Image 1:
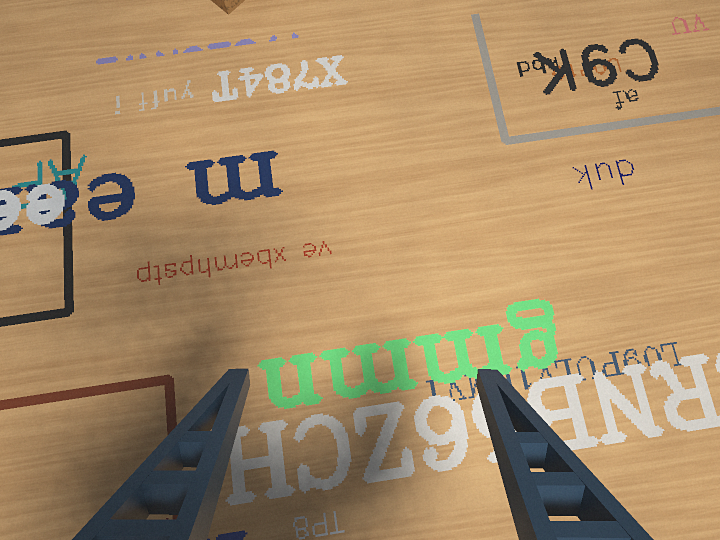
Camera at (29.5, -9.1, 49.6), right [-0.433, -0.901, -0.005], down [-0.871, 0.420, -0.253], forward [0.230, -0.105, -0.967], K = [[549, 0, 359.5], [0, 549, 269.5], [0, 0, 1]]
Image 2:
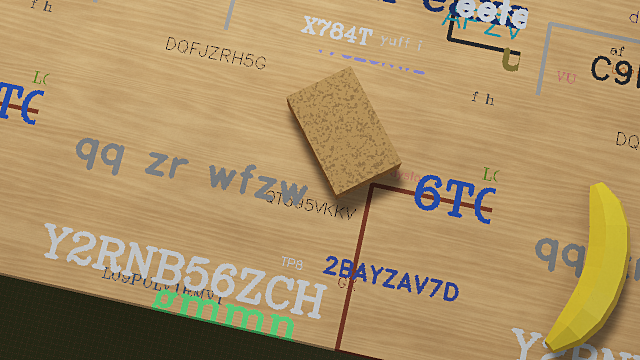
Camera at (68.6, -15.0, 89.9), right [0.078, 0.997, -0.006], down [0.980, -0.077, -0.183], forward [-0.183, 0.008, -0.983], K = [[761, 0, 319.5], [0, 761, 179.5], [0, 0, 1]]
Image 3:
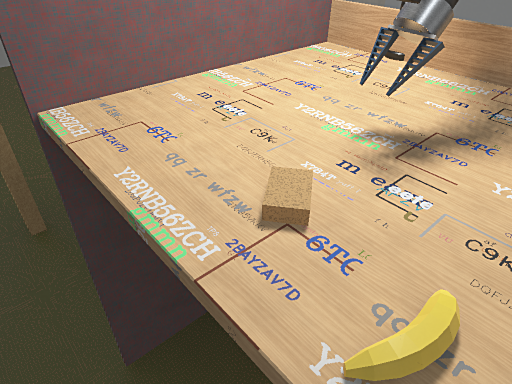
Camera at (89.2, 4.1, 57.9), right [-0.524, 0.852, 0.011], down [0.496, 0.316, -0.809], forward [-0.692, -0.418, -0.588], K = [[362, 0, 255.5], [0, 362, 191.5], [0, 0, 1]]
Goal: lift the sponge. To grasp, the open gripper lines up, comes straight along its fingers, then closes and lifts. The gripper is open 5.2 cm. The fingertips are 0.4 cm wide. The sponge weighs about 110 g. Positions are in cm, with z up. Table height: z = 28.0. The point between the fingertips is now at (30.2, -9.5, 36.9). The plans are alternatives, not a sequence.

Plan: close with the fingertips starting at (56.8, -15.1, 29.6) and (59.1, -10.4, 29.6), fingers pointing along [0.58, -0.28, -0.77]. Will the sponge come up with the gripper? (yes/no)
no

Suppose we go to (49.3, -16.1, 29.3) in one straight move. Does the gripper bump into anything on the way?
Yes

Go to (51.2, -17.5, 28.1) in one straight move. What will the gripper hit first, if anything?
The sponge
